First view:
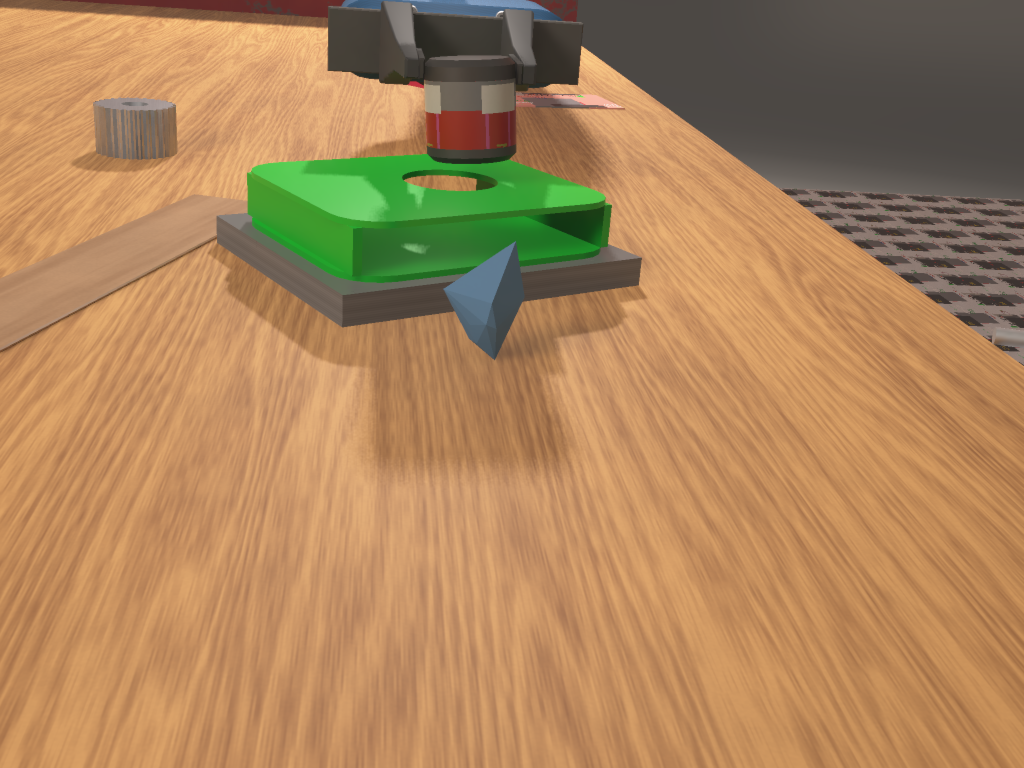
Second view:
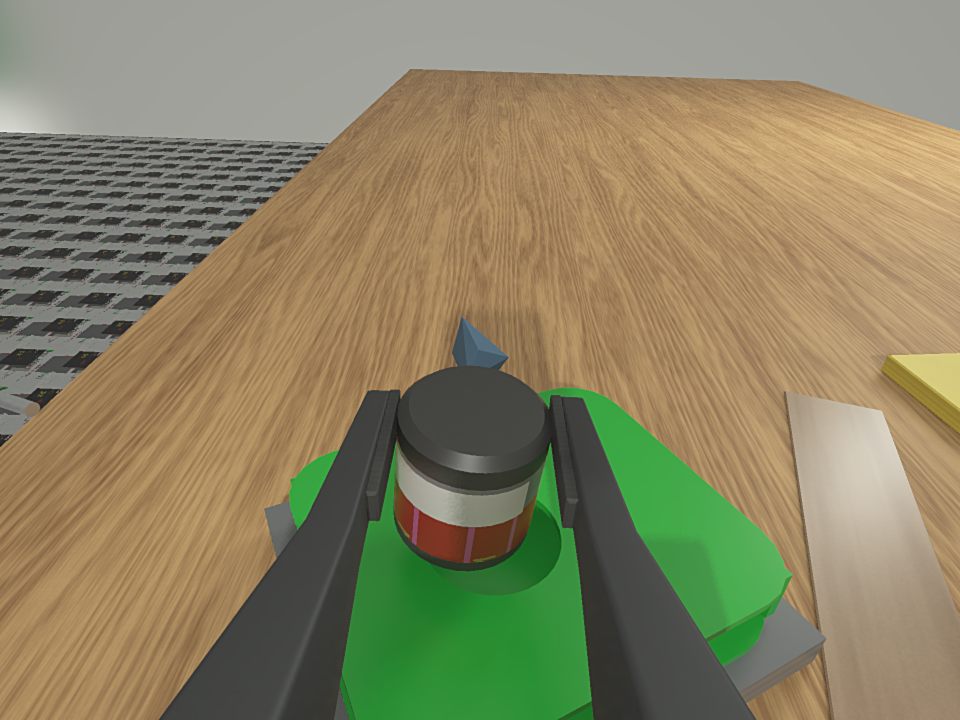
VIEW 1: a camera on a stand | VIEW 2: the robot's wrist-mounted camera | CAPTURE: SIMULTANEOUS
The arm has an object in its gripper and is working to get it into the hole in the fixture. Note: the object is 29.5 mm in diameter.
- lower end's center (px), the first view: [472, 158]
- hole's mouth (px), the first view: [450, 179]
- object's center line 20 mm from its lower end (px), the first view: [470, 96]
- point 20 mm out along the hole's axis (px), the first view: [453, 118]
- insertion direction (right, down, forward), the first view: [-0.07, 0.92, 0.37]
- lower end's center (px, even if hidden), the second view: [461, 517]
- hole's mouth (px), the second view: [491, 534]
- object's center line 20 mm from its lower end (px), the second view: [470, 452]
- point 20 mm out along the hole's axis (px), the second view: [495, 469]
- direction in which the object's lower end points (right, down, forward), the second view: [-0.10, 0.80, 0.58]
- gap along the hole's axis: 7 mm
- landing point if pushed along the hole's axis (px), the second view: [460, 539]
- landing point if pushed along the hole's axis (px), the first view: [470, 179]
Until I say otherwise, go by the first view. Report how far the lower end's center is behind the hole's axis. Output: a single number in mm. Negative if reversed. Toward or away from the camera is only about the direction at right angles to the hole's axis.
2
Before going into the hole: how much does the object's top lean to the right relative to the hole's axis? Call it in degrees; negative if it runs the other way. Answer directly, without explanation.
-5
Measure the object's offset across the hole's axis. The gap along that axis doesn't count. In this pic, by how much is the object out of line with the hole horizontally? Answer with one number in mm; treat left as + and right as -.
-7 mm
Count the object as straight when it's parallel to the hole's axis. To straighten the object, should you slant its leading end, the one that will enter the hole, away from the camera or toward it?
away
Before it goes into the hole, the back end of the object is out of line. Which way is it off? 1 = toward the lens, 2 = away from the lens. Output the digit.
2
